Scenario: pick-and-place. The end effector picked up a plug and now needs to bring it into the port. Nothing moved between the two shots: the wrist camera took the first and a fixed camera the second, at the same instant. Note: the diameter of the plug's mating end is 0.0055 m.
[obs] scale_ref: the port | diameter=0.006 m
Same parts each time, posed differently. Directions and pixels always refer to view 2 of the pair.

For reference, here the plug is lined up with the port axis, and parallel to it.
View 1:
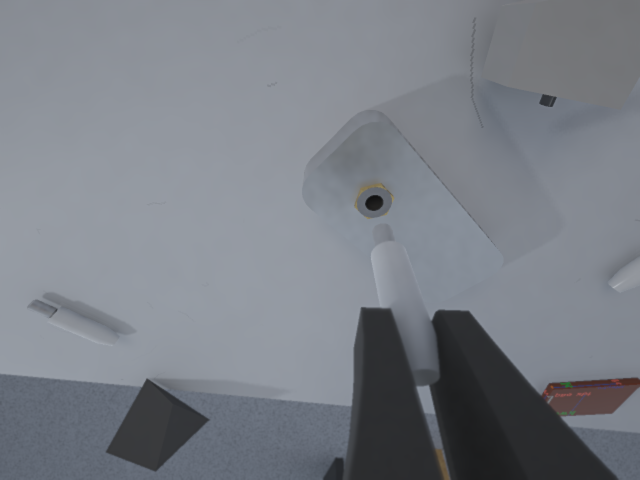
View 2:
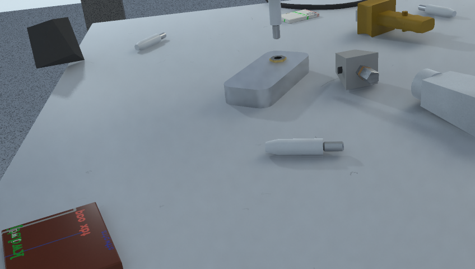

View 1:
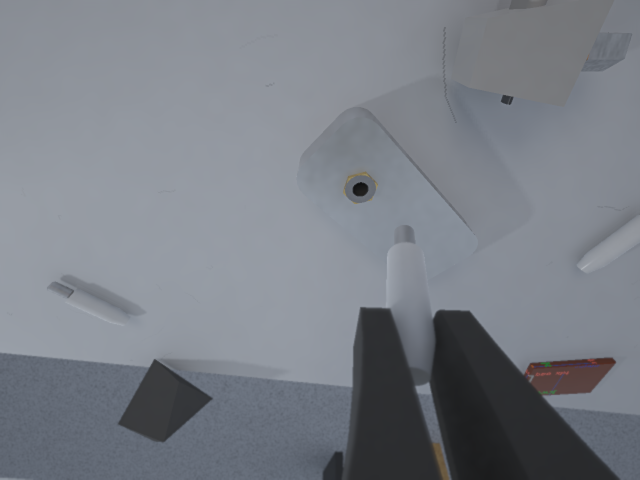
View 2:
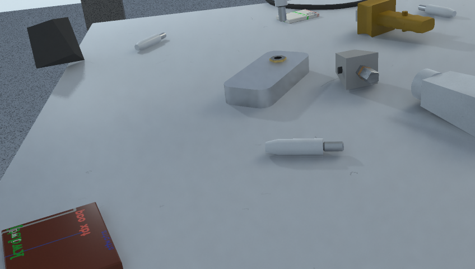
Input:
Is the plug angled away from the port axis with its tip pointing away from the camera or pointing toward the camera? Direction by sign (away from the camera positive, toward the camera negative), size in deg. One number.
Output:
-10
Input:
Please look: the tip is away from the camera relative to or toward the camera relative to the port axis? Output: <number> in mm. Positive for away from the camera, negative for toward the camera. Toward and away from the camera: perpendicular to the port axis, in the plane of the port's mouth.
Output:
-8
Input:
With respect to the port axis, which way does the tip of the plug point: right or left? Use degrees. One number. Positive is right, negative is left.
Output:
+3
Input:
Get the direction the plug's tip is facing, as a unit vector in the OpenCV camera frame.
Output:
[0.13, 0.96, 0.26]
